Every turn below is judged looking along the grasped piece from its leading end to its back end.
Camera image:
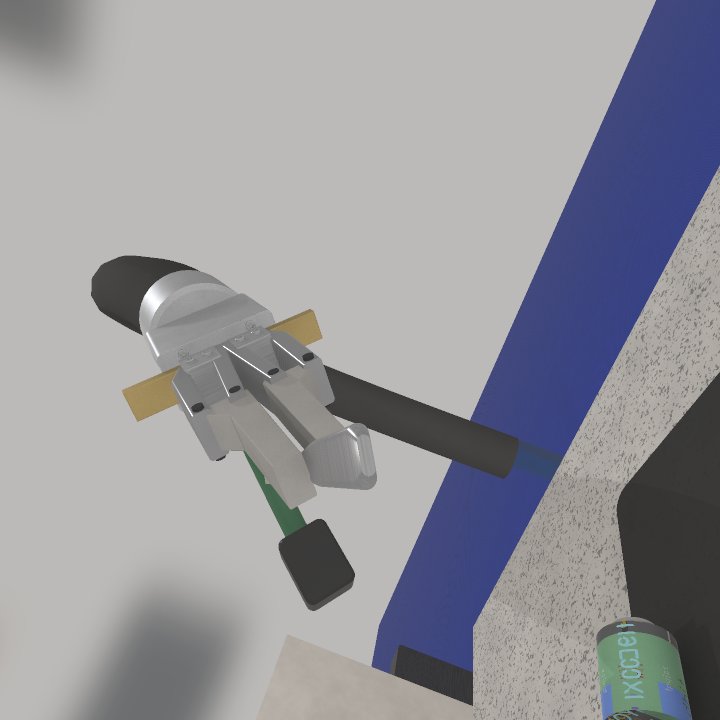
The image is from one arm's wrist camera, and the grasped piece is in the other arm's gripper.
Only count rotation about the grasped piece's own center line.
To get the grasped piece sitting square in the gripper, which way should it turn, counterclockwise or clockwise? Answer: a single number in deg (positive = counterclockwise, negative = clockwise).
17
